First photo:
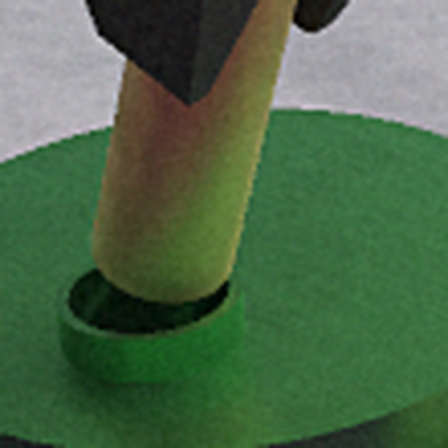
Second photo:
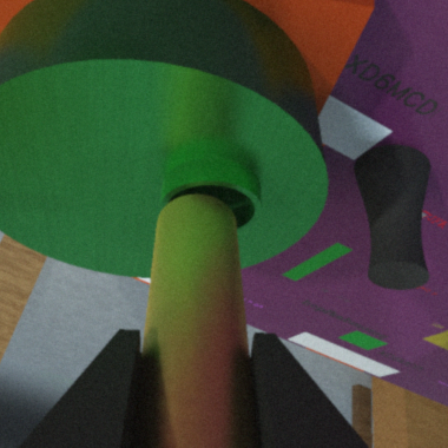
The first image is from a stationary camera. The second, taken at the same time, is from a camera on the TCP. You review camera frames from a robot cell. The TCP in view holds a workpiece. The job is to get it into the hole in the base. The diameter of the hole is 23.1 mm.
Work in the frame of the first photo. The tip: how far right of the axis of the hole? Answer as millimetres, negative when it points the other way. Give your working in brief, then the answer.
Tip at [159, 261], hole at [148, 292]
Gap along the axis ≈ 3.0 mm
Pushed straight in, it lands at [161, 280]
Its miss has a component of 14.0 px right
Scale that way ≈ 7.05 px/mm
Offset = 14.0 / 7.05 = 2.0 mm
Final answer: 2.0
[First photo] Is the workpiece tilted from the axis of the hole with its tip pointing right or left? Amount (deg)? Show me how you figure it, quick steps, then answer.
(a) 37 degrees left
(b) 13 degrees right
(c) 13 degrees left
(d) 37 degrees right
Tip at [159, 261]
20 mm back along its center line: [182, 155]
If it were straight, that would be at [147, 133]
The difference has a component of 32.6 px right
At about 7.3 px/mm, that's 32.6 / 7.3 = 4.5 mm
Its back end leans asin(4.5 / 20) = 13° that way, so its tip points left
Final answer: c
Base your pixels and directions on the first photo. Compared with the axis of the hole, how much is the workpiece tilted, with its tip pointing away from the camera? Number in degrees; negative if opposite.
16
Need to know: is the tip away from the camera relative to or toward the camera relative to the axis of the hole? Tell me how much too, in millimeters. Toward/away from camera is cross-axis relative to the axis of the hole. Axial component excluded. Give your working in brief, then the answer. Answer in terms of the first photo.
The first photo: tip at [159, 261], hole at [148, 292]
The second photo: tip at [196, 221], hole at [210, 210]
Let g be the gap along the axis, d the offset away from the first photo's camera, and s the offset to the right in the first photo
s ≈ 2.0 mm
In the first photo it looks 4.2 mm out along the axis: 0.87 g + 0.49 d = 4.2
In the second photo it looks -3.6 mm across the axis (right is positive): -0.7 d - 0.71 s = -3.6
Solving: g = 3.1 mm, d = 3.1 mm
Final answer: away, 3.1 mm
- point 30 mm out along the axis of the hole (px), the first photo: [129, 98]
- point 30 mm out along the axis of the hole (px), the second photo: [208, 323]
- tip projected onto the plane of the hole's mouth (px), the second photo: [197, 212]
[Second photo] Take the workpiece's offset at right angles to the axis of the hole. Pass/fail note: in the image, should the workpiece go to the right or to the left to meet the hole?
To the right
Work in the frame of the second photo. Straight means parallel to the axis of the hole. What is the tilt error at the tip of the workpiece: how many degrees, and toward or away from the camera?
20° away from the camera
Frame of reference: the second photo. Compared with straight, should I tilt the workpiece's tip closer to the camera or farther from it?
Closer to the camera.
